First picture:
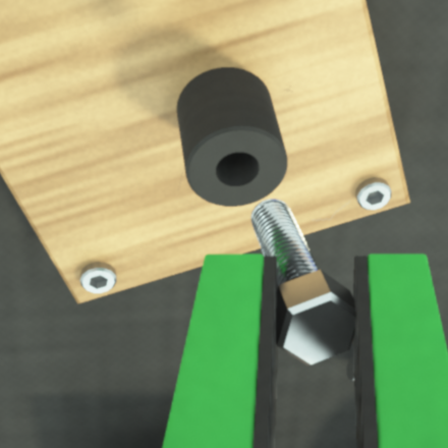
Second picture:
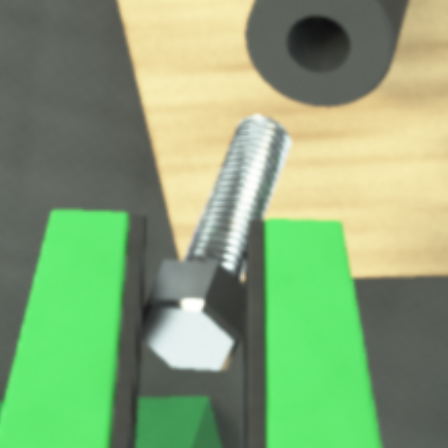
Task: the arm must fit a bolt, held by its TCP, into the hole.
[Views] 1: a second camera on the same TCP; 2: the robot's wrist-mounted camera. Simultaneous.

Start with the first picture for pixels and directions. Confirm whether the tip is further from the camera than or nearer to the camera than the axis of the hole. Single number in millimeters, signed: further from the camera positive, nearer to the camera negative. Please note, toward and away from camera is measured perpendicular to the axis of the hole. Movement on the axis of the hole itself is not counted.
-1.9
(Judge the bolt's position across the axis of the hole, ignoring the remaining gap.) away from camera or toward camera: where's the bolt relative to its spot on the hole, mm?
toward camera, 1.9 mm
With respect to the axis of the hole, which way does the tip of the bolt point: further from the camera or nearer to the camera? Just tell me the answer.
further
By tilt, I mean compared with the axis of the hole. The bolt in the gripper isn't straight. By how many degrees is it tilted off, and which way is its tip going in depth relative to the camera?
10°, tip away from the camera
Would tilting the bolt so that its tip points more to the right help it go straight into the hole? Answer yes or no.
yes
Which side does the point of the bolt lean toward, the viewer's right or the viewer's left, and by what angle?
The viewer's left, 5°
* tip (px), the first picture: [270, 215]
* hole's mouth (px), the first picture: [237, 169]
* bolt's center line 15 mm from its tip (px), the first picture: [300, 285]
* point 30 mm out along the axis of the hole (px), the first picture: [274, 344]
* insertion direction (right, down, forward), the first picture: [-0.19, -0.62, 0.76]
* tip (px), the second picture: [263, 135]
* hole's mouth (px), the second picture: [318, 44]
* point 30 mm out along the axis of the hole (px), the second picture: [253, 239]
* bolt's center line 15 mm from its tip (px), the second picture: [215, 261]
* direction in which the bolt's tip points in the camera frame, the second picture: [0.29, -0.74, 0.60]
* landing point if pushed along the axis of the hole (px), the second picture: [289, 62]
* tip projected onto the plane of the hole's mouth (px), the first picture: [255, 153]
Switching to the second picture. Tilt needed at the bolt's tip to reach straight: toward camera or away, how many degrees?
Away, 11°
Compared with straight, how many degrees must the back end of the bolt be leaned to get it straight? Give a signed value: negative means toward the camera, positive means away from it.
-11°
